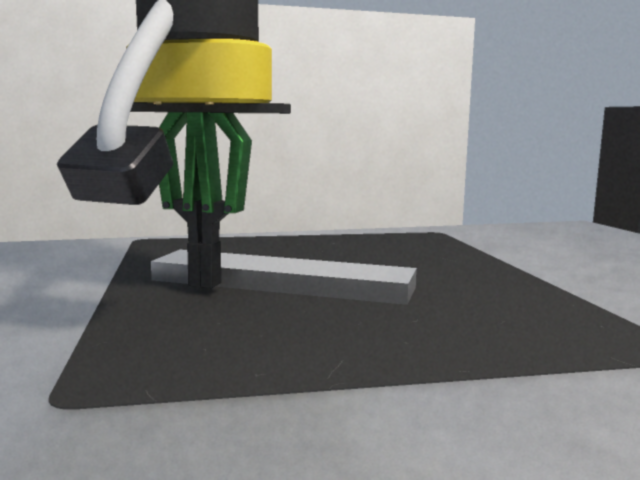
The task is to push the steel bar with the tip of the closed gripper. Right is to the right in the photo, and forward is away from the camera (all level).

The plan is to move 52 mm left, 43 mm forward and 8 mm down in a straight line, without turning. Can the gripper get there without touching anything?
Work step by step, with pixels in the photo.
Path of the gripper's tip: (205, 284) to (144, 277)
Height above the table: 6 mm to -2 mm
After 24 mm, a finger hits the steel bar at (177, 263).
Answer: No
